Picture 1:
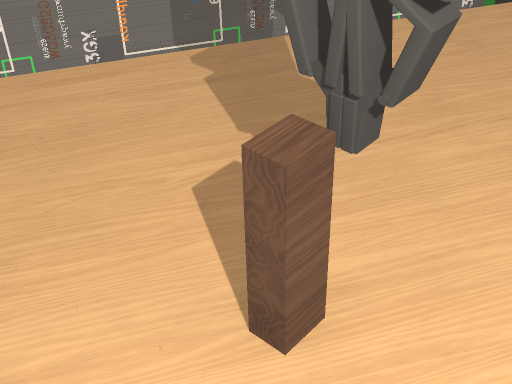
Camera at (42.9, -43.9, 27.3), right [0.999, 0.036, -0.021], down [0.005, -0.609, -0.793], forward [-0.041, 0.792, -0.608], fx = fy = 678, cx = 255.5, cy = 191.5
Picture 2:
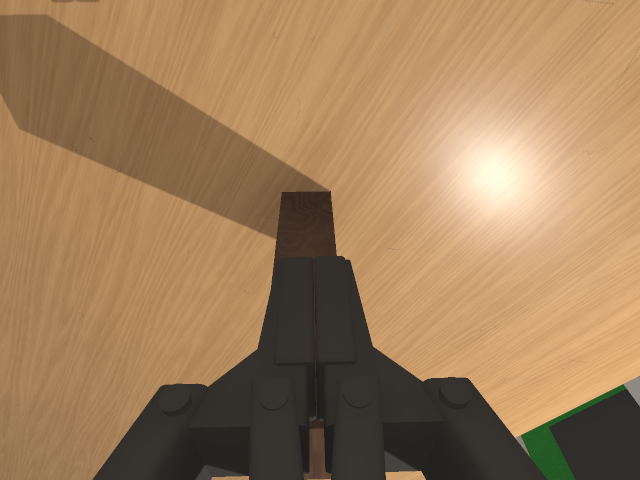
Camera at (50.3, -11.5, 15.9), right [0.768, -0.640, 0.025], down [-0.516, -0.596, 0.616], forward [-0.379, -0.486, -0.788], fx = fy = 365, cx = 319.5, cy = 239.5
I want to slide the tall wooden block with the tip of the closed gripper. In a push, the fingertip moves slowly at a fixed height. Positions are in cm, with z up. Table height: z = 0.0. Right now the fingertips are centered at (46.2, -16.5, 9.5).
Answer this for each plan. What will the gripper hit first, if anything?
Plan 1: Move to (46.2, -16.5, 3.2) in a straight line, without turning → Nothing
